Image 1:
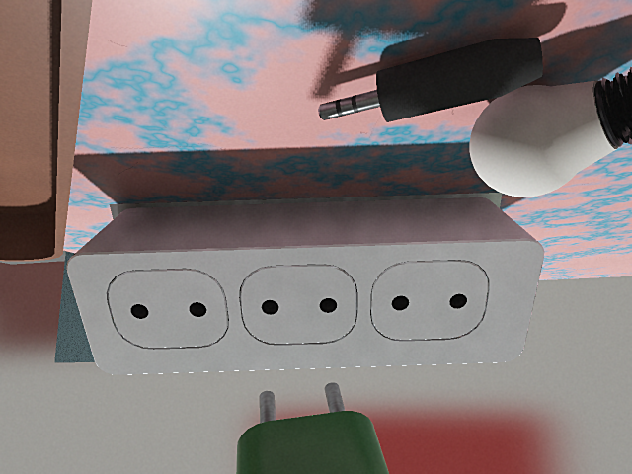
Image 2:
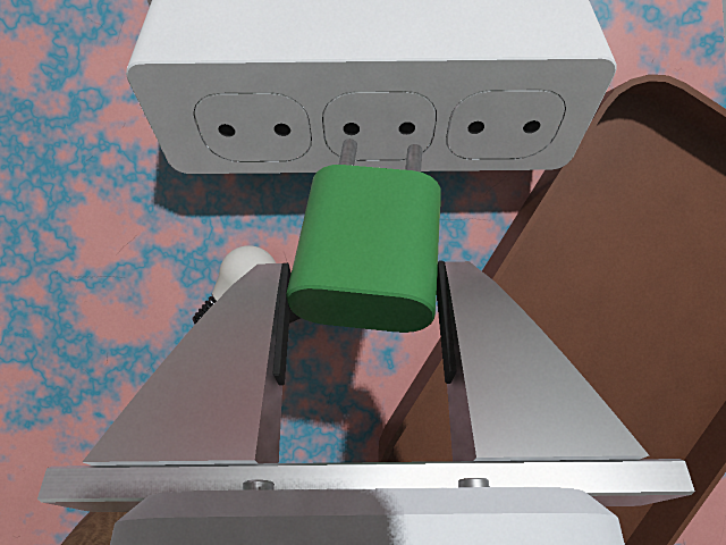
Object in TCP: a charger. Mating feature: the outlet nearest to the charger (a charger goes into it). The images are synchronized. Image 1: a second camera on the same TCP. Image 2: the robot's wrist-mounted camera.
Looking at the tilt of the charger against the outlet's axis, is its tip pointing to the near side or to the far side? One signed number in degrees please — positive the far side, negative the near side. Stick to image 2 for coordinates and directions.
+1
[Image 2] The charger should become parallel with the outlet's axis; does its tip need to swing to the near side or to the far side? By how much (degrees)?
near side, 1°
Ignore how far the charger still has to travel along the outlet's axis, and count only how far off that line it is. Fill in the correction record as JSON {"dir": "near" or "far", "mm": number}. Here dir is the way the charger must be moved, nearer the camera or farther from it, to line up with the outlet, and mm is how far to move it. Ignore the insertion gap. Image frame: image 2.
{"dir": "far", "mm": 14.3}
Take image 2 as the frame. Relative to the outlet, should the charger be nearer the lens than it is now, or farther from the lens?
Farther
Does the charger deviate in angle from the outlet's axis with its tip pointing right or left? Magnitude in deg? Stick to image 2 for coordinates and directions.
right, 7°
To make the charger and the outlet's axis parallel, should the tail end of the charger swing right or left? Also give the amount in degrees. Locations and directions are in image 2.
right, 7°
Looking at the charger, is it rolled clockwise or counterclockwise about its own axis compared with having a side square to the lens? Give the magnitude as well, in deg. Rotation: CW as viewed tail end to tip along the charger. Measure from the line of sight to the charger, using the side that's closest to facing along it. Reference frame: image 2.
counterclockwise, 4°
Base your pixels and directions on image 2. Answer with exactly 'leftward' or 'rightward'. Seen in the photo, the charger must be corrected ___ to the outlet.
leftward
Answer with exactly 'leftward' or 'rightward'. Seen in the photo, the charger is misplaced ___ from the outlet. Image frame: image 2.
rightward
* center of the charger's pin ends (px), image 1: (299, 391)
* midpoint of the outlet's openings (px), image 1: (299, 306)
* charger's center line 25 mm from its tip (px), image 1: (310, 468)
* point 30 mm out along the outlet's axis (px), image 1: (296, 370)
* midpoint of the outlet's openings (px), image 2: (379, 128)
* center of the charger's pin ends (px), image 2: (382, 145)
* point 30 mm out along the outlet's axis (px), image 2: (381, 197)
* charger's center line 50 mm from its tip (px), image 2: (362, 293)
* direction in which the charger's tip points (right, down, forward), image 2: [0.12, -0.85, 0.52]
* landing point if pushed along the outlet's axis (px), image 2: (380, 93)
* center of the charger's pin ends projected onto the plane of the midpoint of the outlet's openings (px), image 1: (300, 341)
